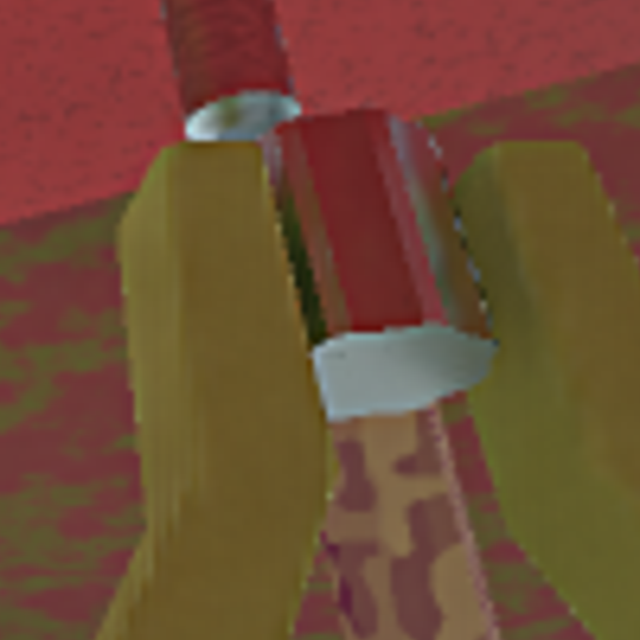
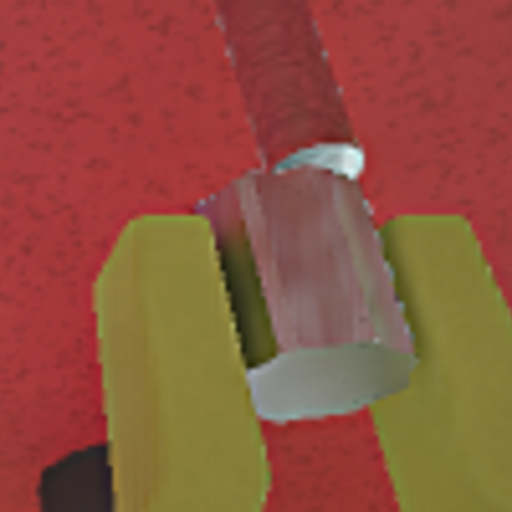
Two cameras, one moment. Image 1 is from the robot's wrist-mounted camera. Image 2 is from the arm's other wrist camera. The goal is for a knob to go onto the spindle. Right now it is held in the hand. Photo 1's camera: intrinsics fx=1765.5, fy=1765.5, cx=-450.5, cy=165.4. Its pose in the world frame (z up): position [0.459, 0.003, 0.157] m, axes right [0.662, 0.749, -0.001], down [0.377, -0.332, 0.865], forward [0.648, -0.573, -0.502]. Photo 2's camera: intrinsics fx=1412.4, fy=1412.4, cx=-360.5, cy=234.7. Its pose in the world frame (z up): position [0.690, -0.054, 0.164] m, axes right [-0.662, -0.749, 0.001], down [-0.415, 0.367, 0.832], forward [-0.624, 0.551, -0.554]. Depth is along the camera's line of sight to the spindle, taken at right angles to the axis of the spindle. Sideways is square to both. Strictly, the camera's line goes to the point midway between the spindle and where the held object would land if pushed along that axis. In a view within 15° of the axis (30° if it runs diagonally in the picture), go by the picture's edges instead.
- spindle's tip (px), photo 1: x=247, y=139
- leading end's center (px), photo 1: x=320, y=161
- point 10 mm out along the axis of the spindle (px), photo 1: x=275, y=262
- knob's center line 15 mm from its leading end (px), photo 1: x=372, y=350
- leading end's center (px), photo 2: x=271, y=210
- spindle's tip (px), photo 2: x=320, y=186
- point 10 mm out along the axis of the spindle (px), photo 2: x=352, y=283
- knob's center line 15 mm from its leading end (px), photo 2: x=314, y=364
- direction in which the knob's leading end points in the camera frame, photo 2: [0.00, -0.85, 0.53]
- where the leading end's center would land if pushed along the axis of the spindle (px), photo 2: x=265, y=190
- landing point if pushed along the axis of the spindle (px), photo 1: x=314, y=135
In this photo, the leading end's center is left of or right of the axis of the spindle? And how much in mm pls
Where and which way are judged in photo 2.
left, 4.3 mm
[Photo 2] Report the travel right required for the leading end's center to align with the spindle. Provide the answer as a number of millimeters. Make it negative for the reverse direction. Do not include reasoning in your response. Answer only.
4.3
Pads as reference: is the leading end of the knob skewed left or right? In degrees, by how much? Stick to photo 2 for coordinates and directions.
0 deg
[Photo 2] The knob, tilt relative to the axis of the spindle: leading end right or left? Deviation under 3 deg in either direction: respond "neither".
neither
